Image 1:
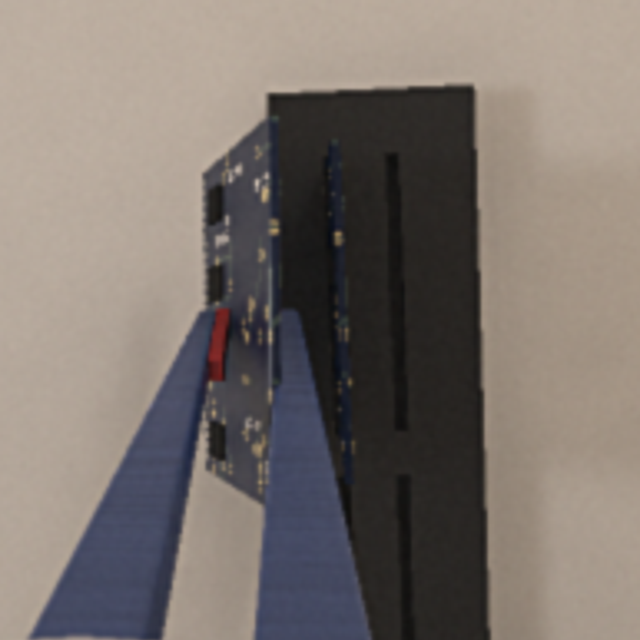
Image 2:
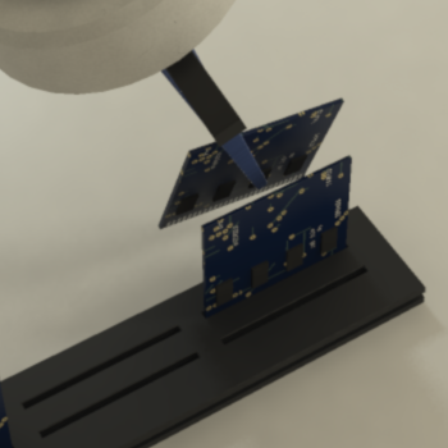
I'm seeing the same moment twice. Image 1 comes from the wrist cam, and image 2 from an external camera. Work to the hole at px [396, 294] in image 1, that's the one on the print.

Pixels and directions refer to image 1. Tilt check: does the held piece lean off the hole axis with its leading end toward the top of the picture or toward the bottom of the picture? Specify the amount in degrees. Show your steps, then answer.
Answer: Leading end at (207, 321)
50 mm back along its center line: (268, 314)
If it were straight, that would be at (172, 349)
The difference has a component of 33.8 px toward the top of the picture
At about 6.78 px/mm, that's 33.8 / 6.78 = 5.0 mm
Its back end leans asin(5.0 / 50) = 6° that way, so its leading end points toward the bottom of the picture
So: 6° down
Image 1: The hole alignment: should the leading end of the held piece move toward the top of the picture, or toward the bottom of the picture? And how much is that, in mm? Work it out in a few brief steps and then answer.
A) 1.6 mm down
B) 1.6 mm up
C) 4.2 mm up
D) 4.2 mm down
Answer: Leading end at (207, 321), hole at (396, 294)
Gap along the axis ≈ 17.7 mm
Pushed straight in, it lands at (216, 314)
Its miss has a component of 20.0 px toward the bottom of the picture
Scale that way ≈ 4.78 px/mm
Offset = 20.0 / 4.78 = 4.2 mm
So: C
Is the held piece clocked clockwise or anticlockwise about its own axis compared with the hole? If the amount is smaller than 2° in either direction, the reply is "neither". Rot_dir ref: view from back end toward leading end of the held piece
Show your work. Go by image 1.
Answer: Across its leading end, its midline runs from (206, 178) to (208, 464)
Matched to the hole, that would run from (199, 178) to (215, 464)
So it's rolled about 3° clockwise
So: Clockwise
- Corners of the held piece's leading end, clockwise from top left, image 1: (202, 178), (210, 178), (213, 464), (204, 464)
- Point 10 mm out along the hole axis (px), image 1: (400, 297)
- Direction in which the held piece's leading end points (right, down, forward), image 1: [-0.27, 0.00, 0.96]
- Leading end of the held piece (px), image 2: (232, 201)
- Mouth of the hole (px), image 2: (295, 304)
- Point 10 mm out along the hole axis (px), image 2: (296, 286)
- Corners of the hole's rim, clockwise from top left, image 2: (220, 338), (363, 266), (367, 270), (224, 344)
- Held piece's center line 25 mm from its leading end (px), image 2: (248, 167)
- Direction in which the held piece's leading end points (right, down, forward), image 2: [-0.27, 0.51, 0.81]
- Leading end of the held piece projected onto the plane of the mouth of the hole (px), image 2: (232, 232)
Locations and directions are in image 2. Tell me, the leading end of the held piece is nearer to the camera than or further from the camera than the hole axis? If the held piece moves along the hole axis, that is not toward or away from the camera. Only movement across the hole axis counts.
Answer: Further
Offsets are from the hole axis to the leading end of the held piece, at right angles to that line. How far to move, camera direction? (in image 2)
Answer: 30.7 mm toward the camera.
